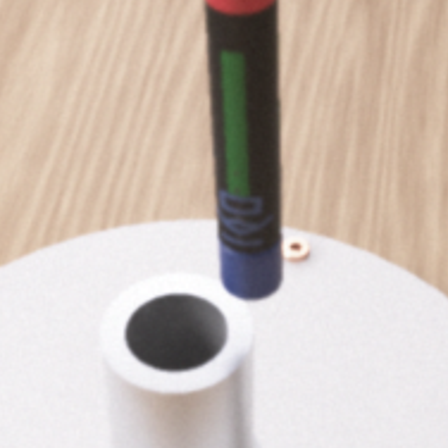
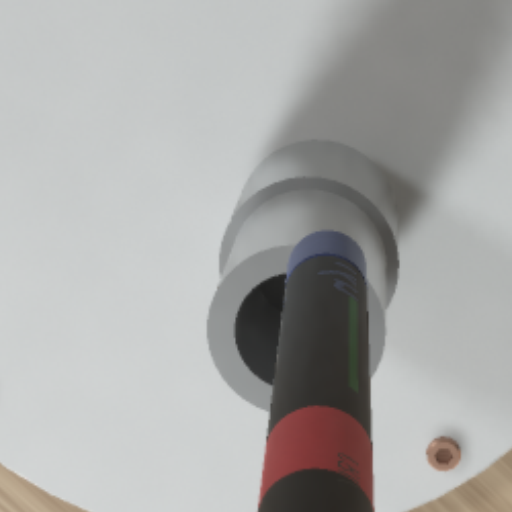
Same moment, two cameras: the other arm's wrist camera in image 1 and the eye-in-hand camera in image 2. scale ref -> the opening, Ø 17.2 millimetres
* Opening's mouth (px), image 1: (176, 331)
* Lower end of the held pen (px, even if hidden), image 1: (251, 280)
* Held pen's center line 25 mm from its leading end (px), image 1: (247, 172)
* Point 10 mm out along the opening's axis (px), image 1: (174, 289)
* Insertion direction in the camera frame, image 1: [0.01, 0.78, 0.63]
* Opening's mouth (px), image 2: (296, 332)
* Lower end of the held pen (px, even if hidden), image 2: (327, 266)
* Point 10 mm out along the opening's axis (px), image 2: (291, 354)
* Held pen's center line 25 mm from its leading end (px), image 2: (324, 330)
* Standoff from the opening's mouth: 8.5 mm
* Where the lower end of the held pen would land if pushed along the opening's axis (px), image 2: (329, 250)
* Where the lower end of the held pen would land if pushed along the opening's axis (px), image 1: (252, 316)
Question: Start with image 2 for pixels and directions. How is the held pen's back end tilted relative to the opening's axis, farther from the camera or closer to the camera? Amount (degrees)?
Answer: 2.2 deg farther
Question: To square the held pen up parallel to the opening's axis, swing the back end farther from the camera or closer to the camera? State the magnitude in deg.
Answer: 2.2 deg closer
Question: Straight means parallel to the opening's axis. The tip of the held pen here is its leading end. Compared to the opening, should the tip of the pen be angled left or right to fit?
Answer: Right.
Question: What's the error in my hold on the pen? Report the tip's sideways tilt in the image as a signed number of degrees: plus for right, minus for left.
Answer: -1.8°
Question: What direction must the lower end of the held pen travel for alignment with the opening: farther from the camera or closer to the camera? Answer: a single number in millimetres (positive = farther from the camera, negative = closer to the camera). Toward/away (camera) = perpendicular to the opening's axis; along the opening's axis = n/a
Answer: 12.4
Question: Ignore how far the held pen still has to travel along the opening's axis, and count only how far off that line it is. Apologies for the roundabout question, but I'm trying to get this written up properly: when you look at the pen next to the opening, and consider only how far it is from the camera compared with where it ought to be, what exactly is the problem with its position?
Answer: It's too close to the camera
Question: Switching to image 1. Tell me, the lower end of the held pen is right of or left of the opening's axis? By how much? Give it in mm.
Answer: 12.4 mm right
